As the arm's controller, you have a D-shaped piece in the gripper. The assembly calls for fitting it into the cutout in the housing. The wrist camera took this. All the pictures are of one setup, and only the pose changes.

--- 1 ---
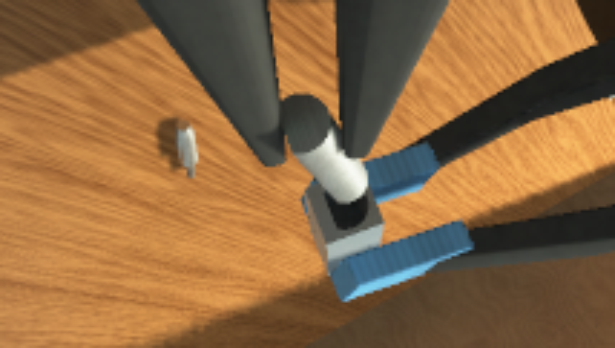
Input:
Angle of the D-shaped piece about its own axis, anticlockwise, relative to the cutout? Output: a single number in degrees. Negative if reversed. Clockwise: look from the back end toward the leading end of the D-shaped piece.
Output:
-2
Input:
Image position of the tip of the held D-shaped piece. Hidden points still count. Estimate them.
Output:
(344, 179)

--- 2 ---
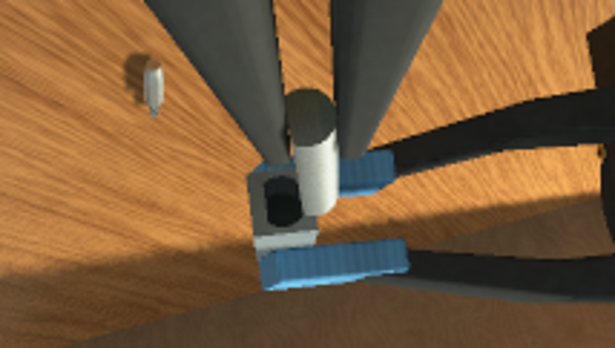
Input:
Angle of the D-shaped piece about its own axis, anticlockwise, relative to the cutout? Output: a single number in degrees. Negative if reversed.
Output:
2
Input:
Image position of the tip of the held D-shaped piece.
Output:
(313, 193)

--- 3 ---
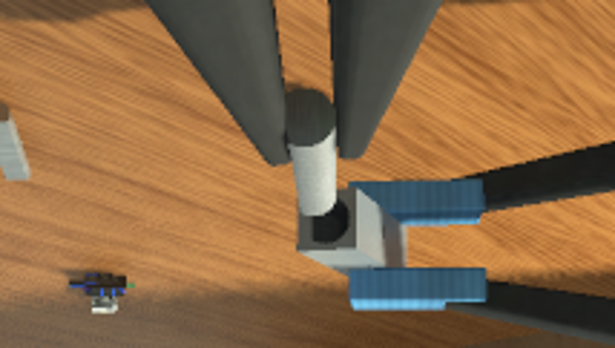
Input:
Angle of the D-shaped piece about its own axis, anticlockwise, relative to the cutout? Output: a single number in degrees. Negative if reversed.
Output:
4
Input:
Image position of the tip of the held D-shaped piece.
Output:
(313, 193)

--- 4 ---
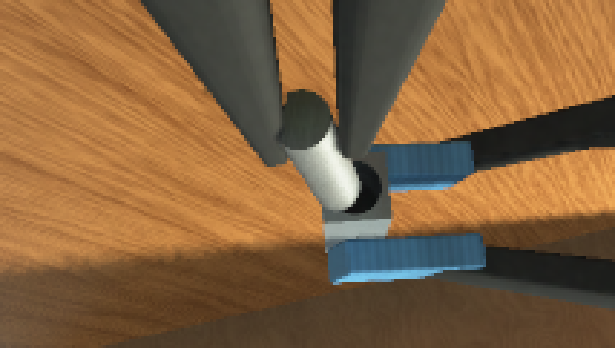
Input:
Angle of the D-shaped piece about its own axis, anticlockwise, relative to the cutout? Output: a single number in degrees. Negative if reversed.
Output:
-13
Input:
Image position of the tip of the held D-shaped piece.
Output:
(336, 187)
